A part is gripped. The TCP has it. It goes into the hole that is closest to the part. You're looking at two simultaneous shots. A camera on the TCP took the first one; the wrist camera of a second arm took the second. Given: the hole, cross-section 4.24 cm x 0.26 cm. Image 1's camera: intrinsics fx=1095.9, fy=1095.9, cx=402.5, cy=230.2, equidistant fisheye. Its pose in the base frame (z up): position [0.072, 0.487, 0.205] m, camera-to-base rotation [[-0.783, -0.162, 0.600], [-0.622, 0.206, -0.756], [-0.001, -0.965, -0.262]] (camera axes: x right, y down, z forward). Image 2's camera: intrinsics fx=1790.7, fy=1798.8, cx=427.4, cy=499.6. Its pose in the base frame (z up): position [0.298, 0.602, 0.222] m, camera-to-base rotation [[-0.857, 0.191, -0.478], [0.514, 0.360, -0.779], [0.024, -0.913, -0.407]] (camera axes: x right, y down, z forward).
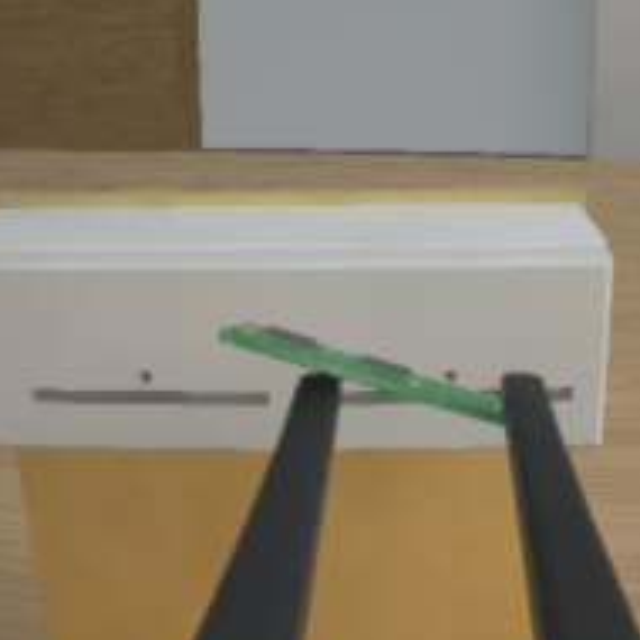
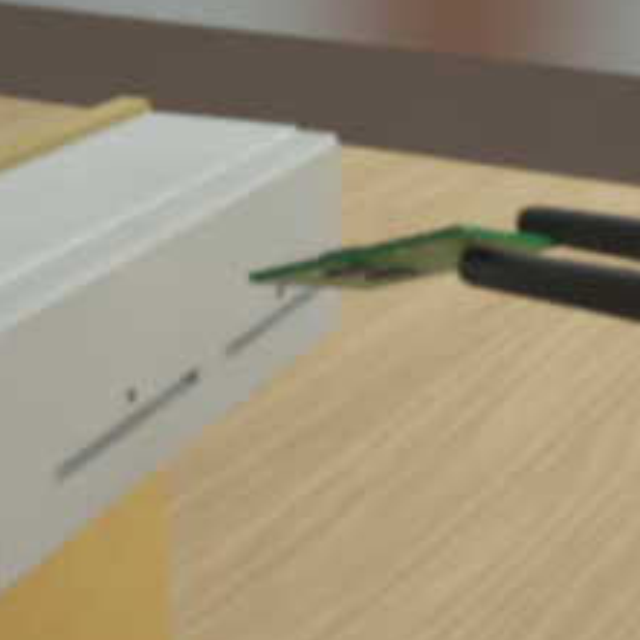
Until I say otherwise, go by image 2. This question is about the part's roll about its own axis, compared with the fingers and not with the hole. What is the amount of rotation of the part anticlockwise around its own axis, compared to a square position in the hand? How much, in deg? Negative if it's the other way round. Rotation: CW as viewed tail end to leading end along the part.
-17

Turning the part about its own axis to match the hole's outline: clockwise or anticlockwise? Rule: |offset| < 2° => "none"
Anticlockwise

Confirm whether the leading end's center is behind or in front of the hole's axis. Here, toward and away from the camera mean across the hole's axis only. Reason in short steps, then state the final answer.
Image 2: leading end at [311, 282], hole at [279, 315]
Image 1: leading end at [373, 365], hole at [450, 397]
Let g be the gap along the axis, d the offset away from image 2's camera, and s the offset downward in image 2
s ≈ -5.8 mm
In image 2 it looks 4.3 mm out along the axis: 0.92 g + 0.38 d = 4.3
In image 1 it looks -11.1 mm across the axis (right is positive): 0.88 d - 0.48 s = -11.1
Solving: g = 11.2 mm, d = -15.8 mm
=> In front

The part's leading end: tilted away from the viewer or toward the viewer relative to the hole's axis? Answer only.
Away
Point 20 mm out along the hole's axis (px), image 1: [459, 449]
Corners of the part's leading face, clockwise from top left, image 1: [250, 322], [499, 397], [496, 407], [247, 331]
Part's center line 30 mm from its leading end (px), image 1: [375, 380]
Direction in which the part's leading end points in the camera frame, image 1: [-0.04, 0.06, 1.00]
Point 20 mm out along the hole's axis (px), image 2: [392, 330]
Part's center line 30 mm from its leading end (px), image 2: [489, 242]
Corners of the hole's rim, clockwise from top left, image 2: [224, 346], [327, 273], [327, 287], [225, 362]
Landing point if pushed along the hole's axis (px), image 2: [245, 274]
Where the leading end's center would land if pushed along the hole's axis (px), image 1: [373, 340]

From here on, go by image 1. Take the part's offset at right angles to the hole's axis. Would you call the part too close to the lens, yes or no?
Yes

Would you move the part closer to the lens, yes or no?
No

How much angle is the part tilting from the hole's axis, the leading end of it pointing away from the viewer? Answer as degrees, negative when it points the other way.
18

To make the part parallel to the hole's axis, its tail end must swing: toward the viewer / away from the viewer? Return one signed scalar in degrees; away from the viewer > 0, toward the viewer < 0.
18

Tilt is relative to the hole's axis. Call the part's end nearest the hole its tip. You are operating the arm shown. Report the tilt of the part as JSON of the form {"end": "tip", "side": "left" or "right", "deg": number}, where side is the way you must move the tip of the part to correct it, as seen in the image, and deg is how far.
{"end": "tip", "side": "right", "deg": 2}

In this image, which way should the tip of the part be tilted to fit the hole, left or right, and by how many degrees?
Right, 2 degrees
